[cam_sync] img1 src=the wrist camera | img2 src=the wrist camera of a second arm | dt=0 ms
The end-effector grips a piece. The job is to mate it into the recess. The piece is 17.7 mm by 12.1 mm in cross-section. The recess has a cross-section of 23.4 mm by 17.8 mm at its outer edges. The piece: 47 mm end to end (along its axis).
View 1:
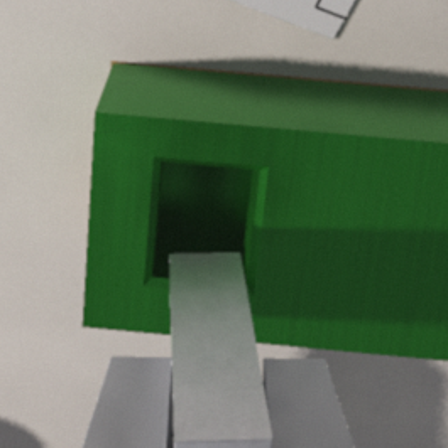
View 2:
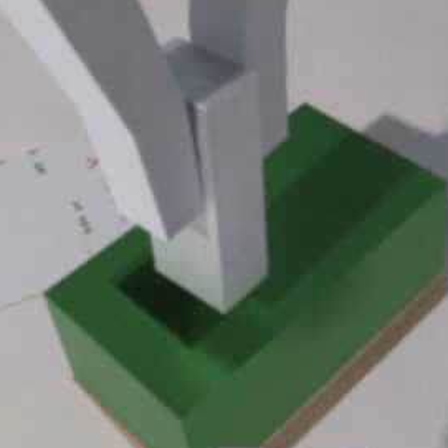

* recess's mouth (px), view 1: (204, 228)
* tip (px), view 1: (204, 298)
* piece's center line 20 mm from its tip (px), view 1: (211, 367)
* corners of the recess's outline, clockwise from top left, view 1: (160, 164), (260, 173), (247, 289), (151, 280)
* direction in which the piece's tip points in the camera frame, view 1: [-0.02, -0.27, 0.96]
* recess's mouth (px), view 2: (185, 283)
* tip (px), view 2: (211, 272)
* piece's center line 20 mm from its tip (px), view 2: (203, 196)
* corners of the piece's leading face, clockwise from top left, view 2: (156, 270), (199, 234), (267, 275), (225, 314)
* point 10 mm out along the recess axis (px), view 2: (178, 250)
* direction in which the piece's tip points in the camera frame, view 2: [0.04, 0.77, 0.63]
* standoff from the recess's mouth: 9.4 mm
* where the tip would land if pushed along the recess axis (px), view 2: (217, 303)
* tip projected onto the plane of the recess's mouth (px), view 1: (205, 271)

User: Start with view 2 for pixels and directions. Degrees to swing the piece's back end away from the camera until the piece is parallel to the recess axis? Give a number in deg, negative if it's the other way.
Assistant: -2

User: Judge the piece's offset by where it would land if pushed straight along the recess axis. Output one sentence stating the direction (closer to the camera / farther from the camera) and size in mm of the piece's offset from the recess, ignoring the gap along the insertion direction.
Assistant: The piece is 6.8 mm closer to the camera.

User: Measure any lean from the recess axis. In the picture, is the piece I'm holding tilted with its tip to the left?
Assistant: Yes

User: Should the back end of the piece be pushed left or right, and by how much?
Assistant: Left, 3°

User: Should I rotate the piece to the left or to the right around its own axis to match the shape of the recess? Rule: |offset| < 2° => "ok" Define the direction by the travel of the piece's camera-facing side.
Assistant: left

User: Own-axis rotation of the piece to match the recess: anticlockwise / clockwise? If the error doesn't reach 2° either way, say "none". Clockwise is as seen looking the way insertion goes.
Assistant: clockwise
